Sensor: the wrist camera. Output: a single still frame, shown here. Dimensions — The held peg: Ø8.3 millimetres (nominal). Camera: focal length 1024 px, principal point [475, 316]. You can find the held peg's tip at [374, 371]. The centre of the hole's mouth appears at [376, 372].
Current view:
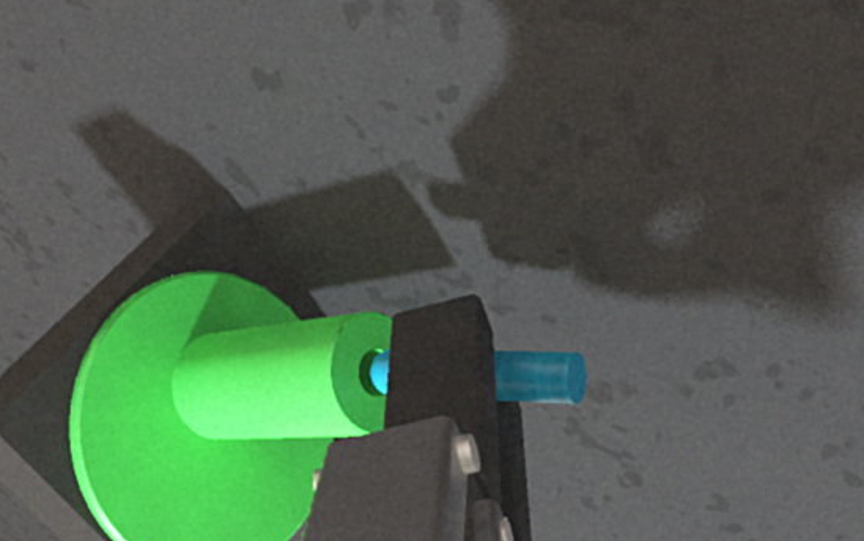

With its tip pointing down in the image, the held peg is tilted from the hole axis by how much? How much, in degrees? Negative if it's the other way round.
-6

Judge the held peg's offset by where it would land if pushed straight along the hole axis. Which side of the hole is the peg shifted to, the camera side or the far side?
The camera side, 4.3 mm.

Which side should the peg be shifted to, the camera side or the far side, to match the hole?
The far side, 4.3 mm.

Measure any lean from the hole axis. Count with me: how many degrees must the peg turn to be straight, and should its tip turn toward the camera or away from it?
14 degrees, away from the camera.

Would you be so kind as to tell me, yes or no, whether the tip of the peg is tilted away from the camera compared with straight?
No
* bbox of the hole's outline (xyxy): [358, 348, 393, 396]
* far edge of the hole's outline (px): [393, 371]
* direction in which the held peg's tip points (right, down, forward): [-0.89, -0.01, 0.45]
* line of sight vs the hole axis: 43 deg
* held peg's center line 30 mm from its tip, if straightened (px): [506, 360]
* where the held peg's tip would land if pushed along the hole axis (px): [358, 372]
